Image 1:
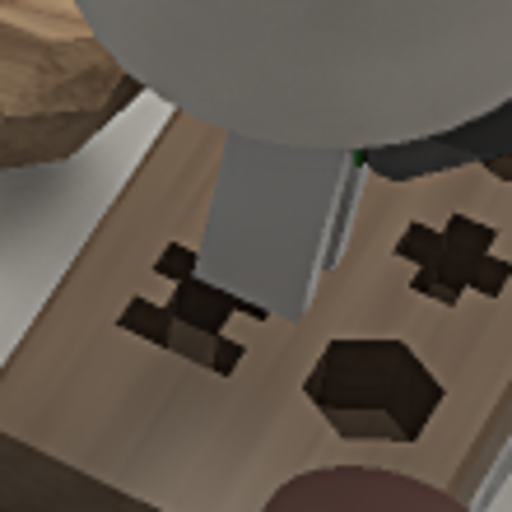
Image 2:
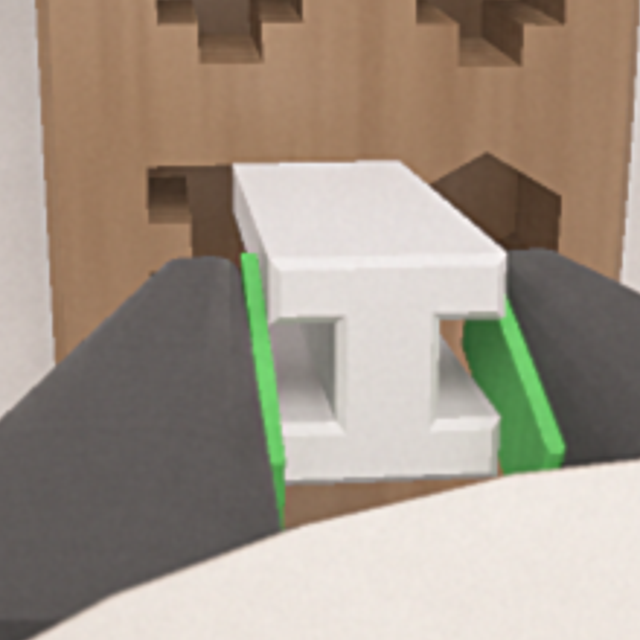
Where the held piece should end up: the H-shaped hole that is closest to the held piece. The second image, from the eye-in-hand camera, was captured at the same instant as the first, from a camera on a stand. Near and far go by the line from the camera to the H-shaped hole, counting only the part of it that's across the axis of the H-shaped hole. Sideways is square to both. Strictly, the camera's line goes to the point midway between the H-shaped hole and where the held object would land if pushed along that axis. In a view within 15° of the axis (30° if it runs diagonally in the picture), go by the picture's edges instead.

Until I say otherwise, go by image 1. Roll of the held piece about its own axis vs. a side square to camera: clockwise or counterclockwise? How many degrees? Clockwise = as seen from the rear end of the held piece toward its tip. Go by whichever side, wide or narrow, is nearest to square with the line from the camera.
Clockwise, 14°
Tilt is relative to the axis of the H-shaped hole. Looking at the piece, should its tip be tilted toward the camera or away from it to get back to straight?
away
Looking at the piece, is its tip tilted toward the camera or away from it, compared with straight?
toward
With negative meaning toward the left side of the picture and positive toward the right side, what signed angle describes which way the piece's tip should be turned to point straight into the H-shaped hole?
+2°
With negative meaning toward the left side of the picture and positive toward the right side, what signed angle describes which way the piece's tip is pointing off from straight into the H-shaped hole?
-2°
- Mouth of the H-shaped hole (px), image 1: (198, 308)
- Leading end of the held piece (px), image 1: (268, 267)
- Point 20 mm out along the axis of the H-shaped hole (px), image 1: (213, 233)
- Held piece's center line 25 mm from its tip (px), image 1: (297, 156)
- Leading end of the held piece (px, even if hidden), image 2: (316, 243)
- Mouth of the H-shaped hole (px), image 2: (232, 246)
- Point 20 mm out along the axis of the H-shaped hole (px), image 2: (245, 312)
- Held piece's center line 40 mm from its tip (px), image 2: (378, 355)
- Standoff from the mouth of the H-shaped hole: 12 mm
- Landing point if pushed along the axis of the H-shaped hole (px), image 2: (303, 209)
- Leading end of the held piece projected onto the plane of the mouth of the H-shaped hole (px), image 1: (258, 311)
